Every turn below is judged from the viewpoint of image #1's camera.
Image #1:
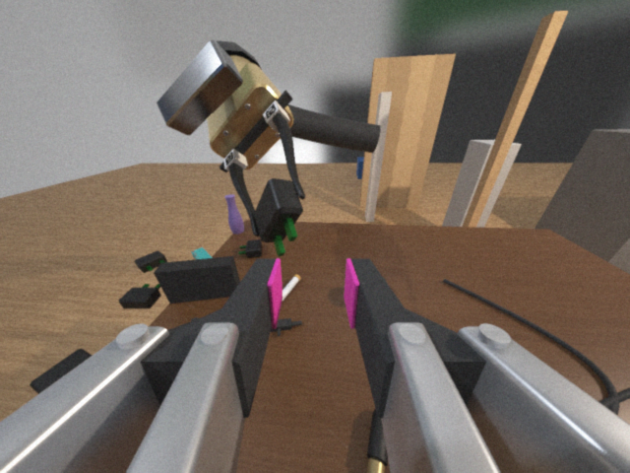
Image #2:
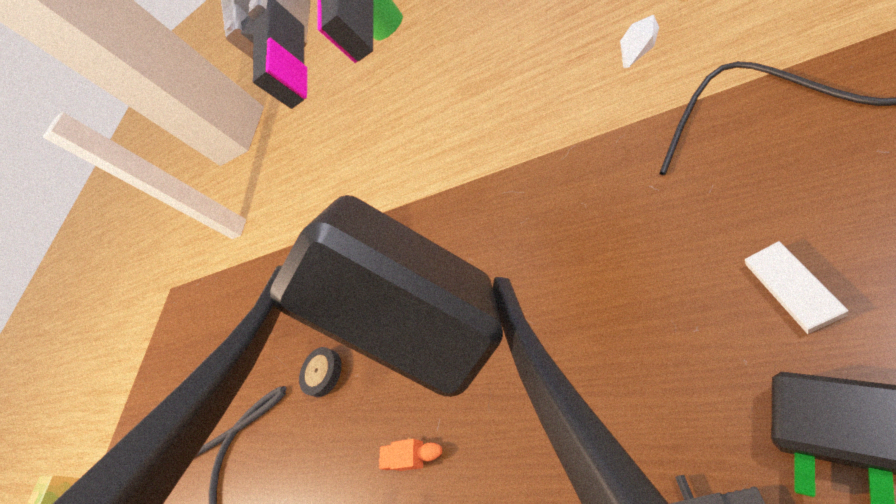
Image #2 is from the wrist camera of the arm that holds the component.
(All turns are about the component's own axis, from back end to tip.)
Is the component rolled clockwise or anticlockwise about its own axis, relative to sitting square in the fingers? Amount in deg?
26° anticlockwise
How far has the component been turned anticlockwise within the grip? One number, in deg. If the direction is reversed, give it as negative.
+26
